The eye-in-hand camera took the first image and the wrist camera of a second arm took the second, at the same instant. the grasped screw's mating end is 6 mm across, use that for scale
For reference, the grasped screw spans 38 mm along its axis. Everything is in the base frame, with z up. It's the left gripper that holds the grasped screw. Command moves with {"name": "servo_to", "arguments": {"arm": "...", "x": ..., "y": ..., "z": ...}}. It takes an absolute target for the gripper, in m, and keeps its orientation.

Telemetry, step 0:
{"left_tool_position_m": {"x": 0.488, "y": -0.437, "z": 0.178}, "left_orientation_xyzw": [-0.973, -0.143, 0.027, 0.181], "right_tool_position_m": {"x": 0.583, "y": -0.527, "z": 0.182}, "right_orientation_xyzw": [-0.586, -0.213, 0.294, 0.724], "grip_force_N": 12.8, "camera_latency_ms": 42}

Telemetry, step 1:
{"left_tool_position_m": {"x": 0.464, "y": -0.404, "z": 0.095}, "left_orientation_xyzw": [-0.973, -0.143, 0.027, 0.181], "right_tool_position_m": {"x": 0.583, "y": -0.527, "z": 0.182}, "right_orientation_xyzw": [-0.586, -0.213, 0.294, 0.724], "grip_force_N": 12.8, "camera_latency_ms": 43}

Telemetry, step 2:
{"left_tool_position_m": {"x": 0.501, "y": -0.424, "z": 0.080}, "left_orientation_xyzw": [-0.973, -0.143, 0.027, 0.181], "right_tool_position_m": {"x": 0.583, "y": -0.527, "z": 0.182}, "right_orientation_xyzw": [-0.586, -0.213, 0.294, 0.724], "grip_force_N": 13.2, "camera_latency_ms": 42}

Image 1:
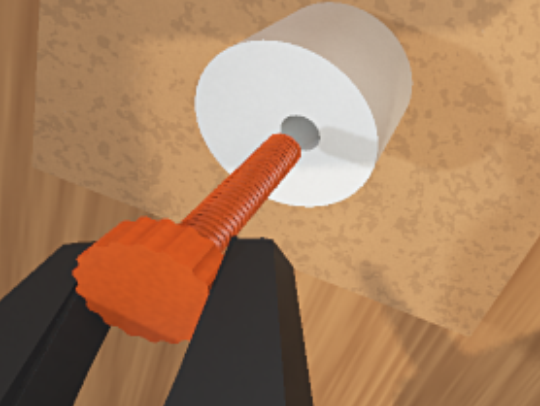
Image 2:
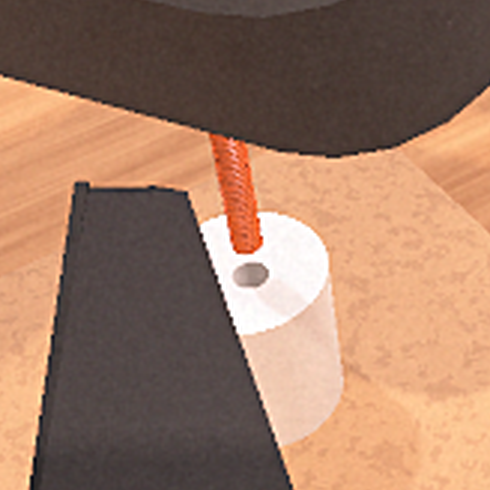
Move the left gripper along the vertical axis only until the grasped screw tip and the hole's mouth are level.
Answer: {"name": "servo_to", "arguments": {"arm": "left", "x": 0.501, "y": -0.424, "z": 0.072}}
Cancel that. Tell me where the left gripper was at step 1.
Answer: {"x": 0.464, "y": -0.404, "z": 0.095}
